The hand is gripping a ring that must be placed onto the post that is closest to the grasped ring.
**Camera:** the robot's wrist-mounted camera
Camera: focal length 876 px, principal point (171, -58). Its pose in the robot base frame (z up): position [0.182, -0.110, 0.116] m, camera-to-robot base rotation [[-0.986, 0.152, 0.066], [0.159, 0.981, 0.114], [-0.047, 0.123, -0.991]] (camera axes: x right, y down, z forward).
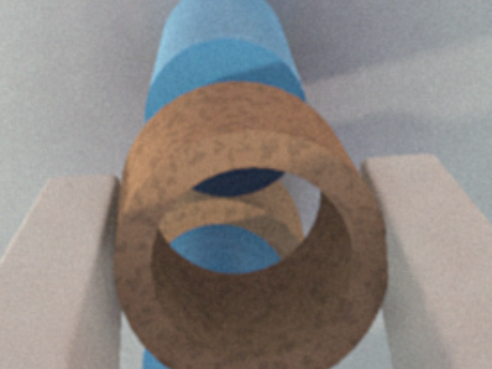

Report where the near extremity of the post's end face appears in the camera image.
(221, 38)
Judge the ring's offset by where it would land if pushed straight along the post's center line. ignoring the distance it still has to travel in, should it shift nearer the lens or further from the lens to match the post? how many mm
nearer the lens, 7.2 mm
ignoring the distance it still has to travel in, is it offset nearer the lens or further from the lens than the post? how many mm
further from the lens, 7.2 mm
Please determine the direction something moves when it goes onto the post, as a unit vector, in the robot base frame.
[0.00, 0.00, -1.00]
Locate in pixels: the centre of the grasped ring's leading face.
(235, 193)
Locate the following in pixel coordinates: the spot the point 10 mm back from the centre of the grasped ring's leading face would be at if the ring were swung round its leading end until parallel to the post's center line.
(238, 240)
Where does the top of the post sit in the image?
(226, 118)
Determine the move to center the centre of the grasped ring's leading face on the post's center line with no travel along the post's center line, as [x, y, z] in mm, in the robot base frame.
[-0.2, -7.2, 0.0]
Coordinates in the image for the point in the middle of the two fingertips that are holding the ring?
(240, 192)
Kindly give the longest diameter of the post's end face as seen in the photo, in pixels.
164
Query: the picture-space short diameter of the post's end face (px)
157
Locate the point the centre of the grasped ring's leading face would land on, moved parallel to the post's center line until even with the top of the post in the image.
(235, 189)
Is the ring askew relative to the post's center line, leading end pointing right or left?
left
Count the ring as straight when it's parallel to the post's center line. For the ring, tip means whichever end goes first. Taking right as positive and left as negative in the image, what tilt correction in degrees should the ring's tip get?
4°
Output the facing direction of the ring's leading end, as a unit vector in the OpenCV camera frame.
[-0.02, -0.12, 0.99]
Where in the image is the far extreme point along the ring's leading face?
(241, 301)
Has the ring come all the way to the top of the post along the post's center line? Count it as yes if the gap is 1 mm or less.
yes
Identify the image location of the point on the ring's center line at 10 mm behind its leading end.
(246, 240)
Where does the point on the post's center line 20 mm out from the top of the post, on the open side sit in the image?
(230, 204)
